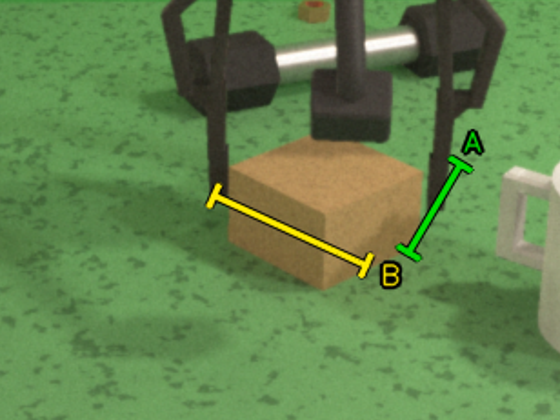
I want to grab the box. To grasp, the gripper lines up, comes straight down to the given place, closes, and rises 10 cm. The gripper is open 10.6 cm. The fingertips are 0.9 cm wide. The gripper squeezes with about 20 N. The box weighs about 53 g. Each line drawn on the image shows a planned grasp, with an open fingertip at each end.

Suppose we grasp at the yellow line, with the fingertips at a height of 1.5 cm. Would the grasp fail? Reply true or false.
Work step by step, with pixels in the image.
Open fingertips: [214, 195] and [366, 265]
Way in: clear.
The fingers overlap it by 2.8 cm from their tips.
Width at the pads: 7.0 cm
Once gripped, the pads press on it about 5° from head-on.
Weight: about 53 g
Center of mass: [324, 206], 2.3 cm horizontally from the middle of where it's gripped
The pads can hold that.
Answer: false
